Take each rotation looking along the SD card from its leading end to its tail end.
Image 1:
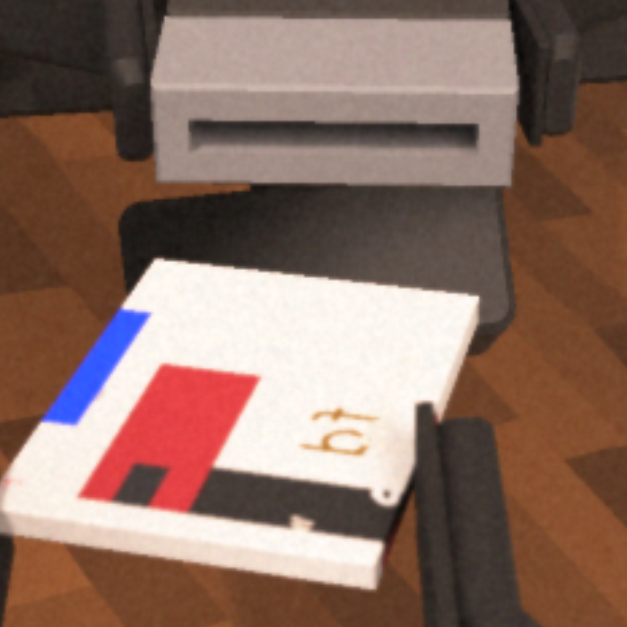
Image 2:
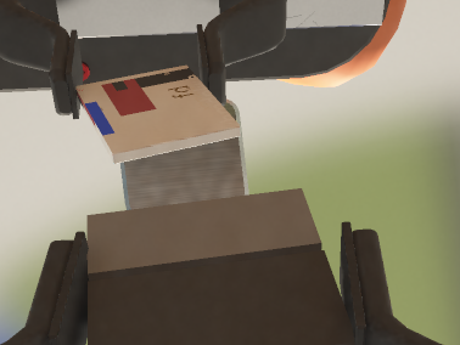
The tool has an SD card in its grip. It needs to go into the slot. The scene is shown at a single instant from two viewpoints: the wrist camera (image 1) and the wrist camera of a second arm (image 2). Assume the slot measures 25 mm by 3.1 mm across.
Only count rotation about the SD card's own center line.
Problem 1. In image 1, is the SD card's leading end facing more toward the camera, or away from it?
Away

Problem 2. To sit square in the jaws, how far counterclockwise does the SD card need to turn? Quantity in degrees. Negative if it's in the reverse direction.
-2

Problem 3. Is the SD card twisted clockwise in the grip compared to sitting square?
No
